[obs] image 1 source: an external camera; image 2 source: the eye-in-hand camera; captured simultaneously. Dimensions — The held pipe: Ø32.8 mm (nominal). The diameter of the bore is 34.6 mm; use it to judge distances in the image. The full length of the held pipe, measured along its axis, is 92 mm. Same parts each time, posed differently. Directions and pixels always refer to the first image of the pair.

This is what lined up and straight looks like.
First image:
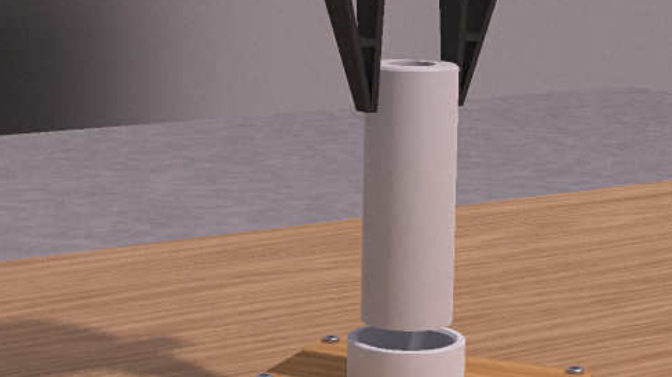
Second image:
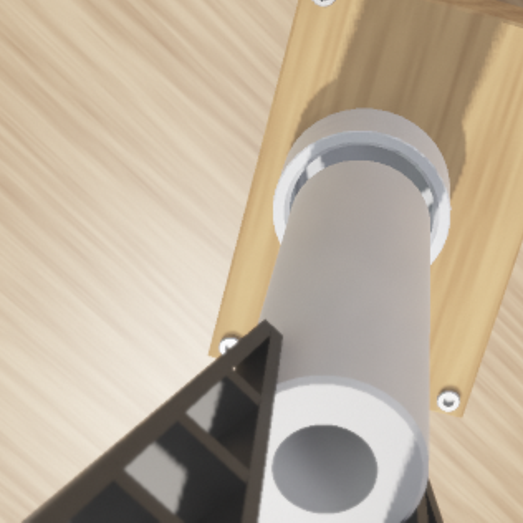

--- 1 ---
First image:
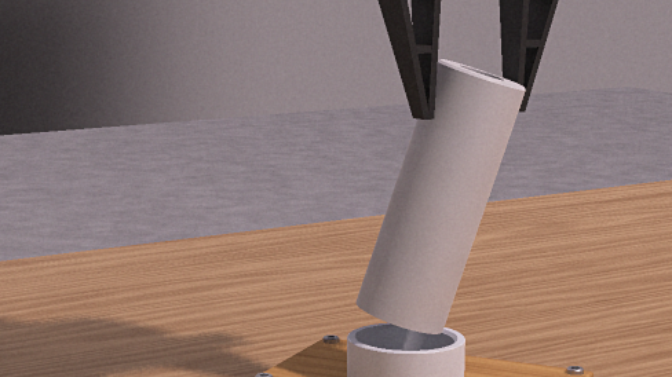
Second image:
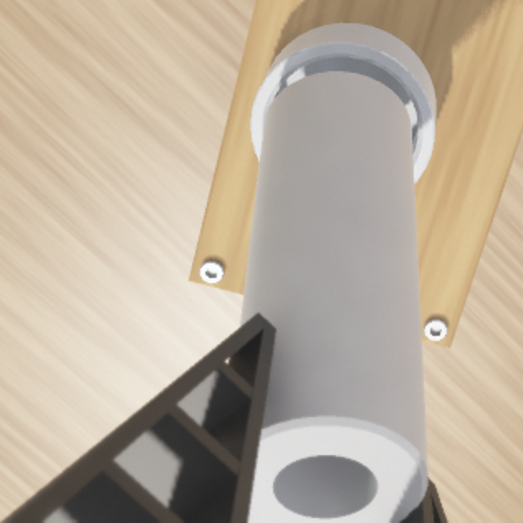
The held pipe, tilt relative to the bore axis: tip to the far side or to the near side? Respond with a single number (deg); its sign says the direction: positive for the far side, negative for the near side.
-2
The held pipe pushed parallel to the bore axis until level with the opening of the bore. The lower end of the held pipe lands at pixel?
(398, 336)
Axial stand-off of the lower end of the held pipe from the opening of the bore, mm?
7.5 mm

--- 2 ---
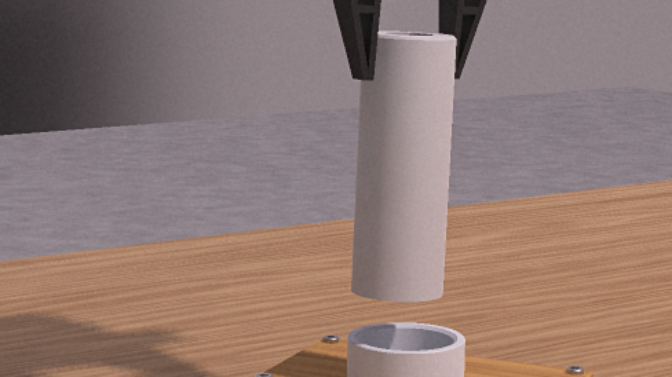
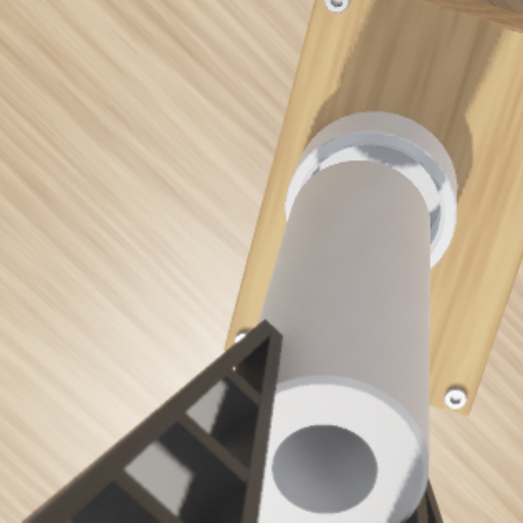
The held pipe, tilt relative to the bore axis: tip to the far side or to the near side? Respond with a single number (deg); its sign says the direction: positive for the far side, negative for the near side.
-2
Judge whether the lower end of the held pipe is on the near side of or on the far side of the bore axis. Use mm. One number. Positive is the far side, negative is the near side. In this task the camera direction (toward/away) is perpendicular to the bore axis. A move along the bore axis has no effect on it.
-0.7
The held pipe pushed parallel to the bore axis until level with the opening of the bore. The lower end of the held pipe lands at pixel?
(396, 337)
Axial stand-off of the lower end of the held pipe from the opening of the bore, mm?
16.6 mm

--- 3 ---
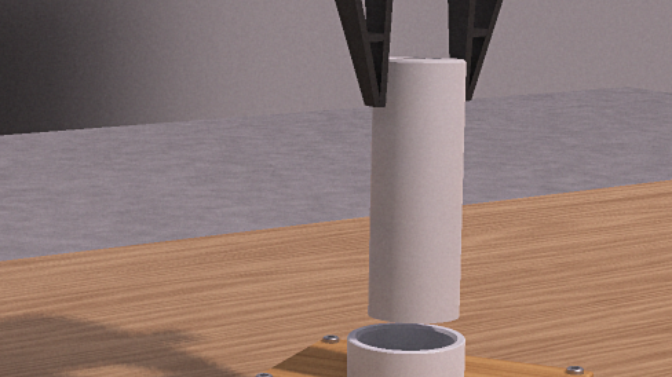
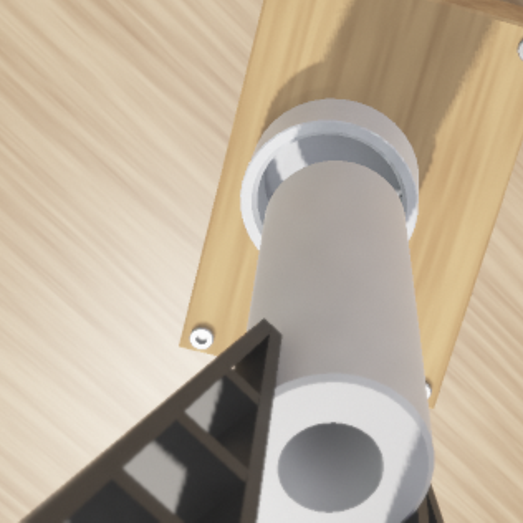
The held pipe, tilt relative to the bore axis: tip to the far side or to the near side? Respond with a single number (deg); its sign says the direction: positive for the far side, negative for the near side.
-4
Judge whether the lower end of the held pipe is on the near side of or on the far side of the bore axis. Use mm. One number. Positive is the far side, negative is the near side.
1.7
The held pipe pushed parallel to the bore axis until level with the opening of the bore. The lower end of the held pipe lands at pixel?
(413, 335)
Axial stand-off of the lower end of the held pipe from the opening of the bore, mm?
7.6 mm

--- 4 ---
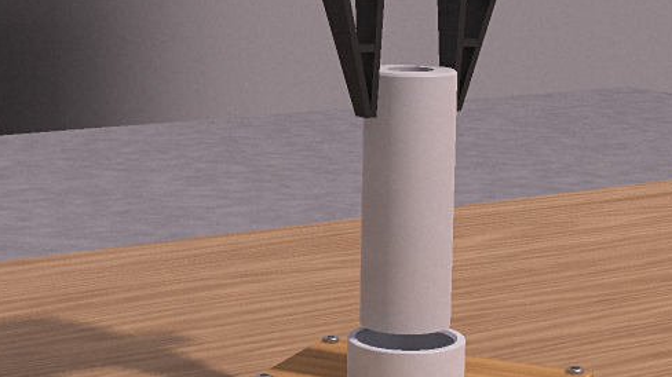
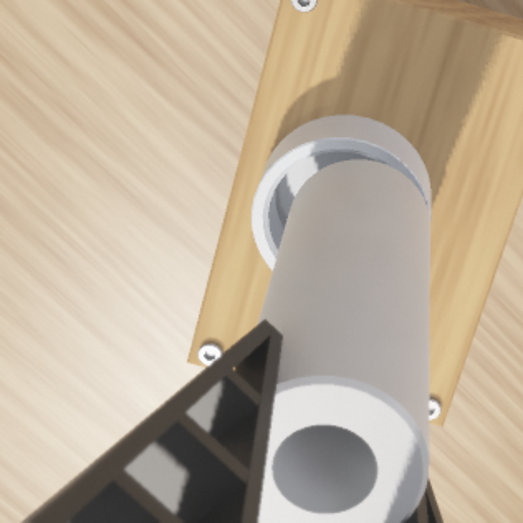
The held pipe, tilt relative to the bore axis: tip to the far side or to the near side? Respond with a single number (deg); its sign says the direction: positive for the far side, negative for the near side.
0
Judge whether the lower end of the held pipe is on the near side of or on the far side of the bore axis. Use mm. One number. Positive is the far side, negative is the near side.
4.7
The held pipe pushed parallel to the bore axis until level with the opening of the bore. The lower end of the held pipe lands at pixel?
(404, 333)
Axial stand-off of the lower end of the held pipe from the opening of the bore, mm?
4.0 mm
